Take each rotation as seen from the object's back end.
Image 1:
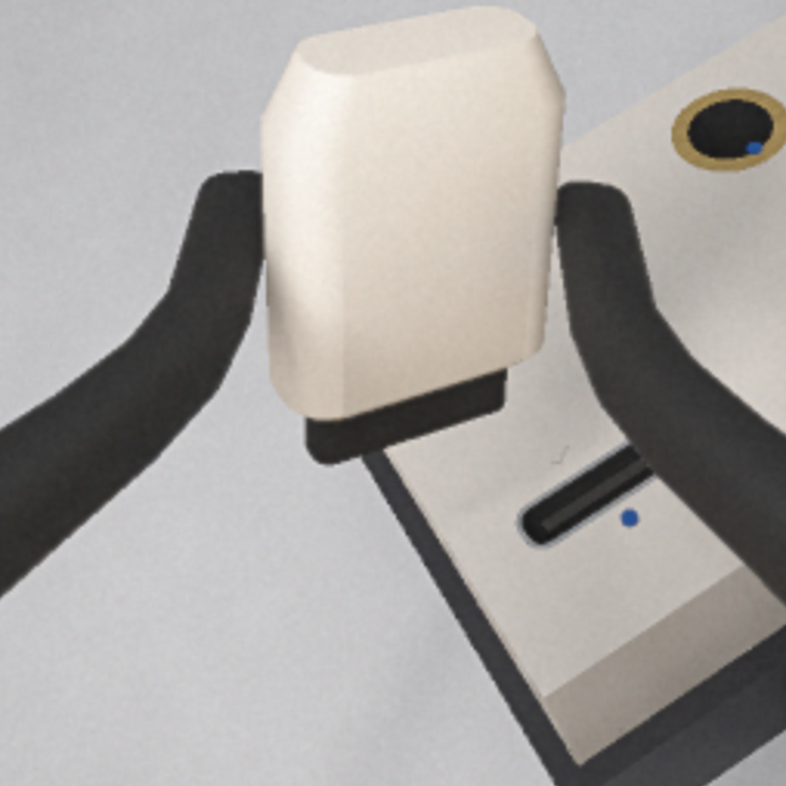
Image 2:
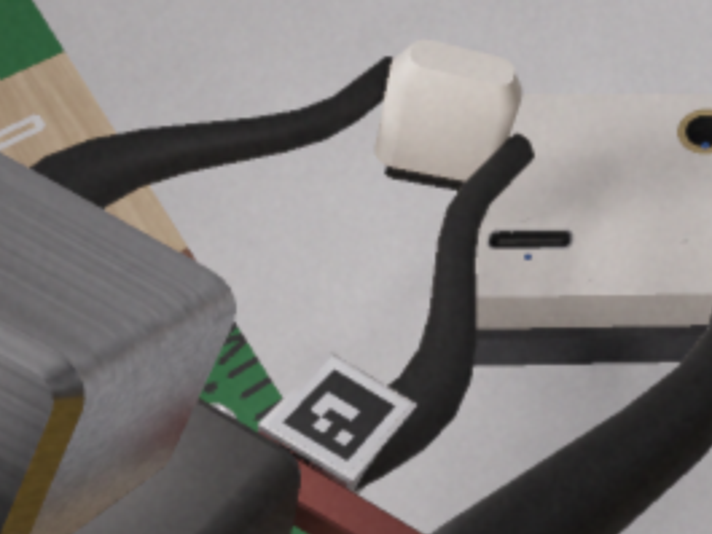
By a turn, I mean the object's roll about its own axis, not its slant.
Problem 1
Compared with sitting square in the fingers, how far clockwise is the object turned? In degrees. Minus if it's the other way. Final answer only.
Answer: -28
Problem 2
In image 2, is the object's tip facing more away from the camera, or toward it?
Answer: Away
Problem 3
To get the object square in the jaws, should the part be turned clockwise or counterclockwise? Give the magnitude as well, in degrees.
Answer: Clockwise, 28°
